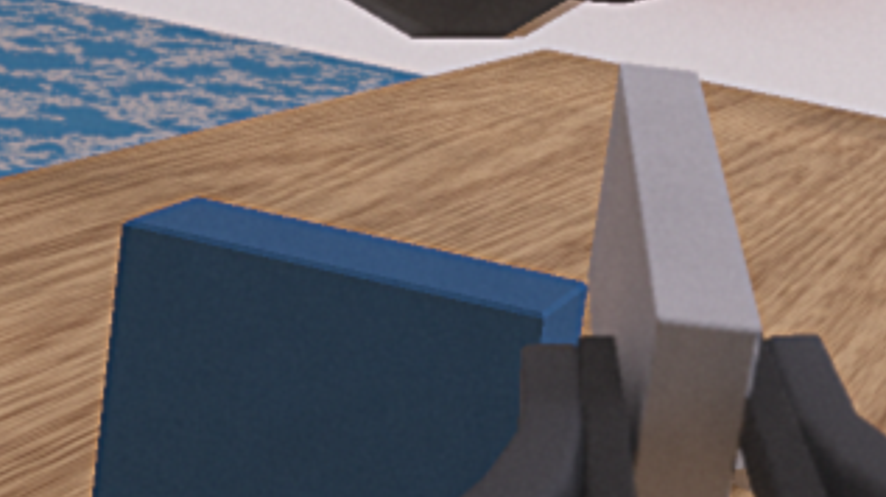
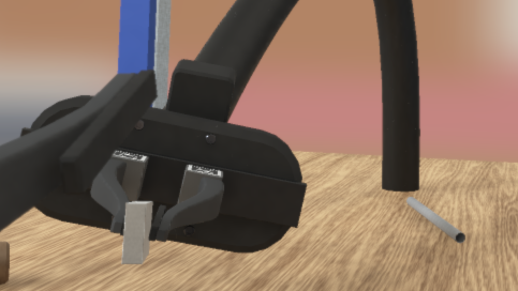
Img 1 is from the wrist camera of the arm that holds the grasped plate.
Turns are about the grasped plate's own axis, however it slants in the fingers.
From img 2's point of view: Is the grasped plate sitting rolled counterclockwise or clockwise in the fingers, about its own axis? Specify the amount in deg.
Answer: Counterclockwise, 10°
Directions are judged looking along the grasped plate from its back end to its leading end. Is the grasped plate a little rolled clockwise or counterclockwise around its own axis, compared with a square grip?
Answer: Clockwise
